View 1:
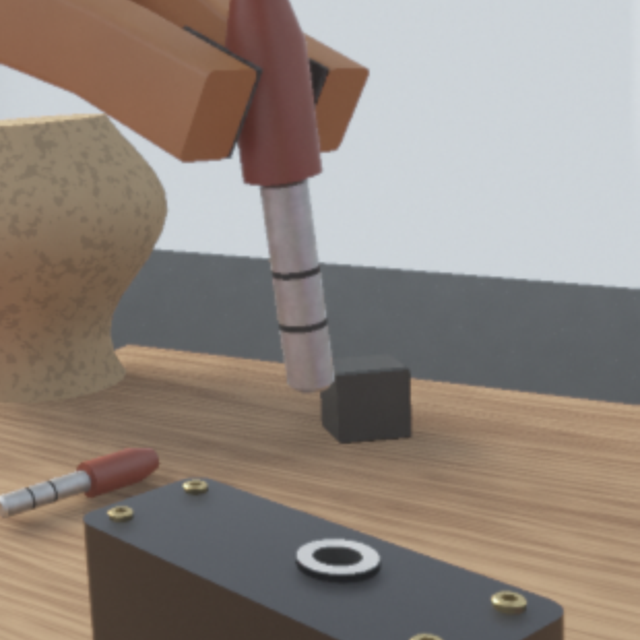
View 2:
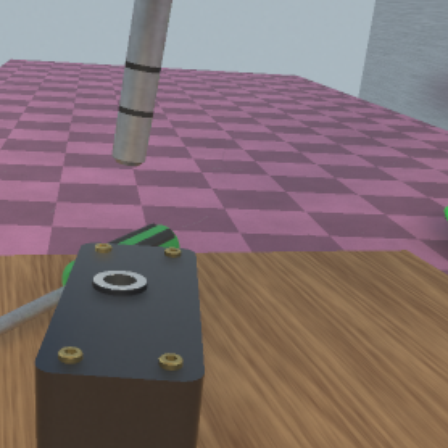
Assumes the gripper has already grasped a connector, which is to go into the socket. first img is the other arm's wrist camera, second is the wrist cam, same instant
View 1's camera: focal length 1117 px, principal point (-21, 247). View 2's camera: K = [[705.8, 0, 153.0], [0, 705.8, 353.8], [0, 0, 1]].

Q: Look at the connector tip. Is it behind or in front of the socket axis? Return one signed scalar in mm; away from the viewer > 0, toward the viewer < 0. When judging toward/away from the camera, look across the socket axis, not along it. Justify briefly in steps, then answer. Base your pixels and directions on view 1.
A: View 1: tip at (311, 387), socket at (337, 556)
View 2: tip at (127, 163), socket at (120, 279)
Let g be the gap along the axis, d the offset away from view 1's camera, and s the offset to the right in view 1
s ≈ -2.4 mm
In view 1 it looks 22.5 mm out along the axis: 0.91 g + 0.41 d = 22.5
In view 2 it looks 0.6 mm across the axis (right is positive): -0.79 d - 0.61 s = 0.6
Solving: g = 24.2 mm, d = 1.1 mm
Answer: 1.1

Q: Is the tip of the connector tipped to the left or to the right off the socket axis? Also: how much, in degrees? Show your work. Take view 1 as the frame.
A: Tip at (311, 387)
50 mm back along its center line: (261, 26)
If it were straight, that would be at (294, 21)
The difference has a component of 32.7 px to the left
At about 7.94 px/mm, that's 32.7 / 7.94 = 4.1 mm
Its top leans asin(4.1 / 50) = 5° that way, so its tip points to the right
Answer: right, 5°

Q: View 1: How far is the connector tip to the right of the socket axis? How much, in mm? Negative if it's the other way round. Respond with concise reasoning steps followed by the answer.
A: Tip at (311, 387), socket at (337, 556)
Gap along the axis ≈ 24.2 mm
Pushed straight in, it lands at (319, 552)
Its miss has a component of 18.0 px to the left
Scale that way ≈ 7.43 px/mm
Offset = 18.0 / 7.43 = 2.4 mm
Answer: -2.4

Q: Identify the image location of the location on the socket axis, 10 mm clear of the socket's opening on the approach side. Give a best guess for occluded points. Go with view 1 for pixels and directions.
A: (334, 488)

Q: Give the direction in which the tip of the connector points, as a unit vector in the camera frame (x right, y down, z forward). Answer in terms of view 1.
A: [0.19, 0.96, 0.20]

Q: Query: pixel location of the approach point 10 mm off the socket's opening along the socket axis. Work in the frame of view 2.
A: (121, 232)

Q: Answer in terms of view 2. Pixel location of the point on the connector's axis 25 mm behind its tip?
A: (150, 17)

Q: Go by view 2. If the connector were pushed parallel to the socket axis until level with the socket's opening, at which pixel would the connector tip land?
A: (122, 284)

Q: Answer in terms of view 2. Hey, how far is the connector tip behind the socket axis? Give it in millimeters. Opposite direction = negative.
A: -2.6

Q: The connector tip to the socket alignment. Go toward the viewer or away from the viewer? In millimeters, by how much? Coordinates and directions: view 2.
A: away, 2.6 mm
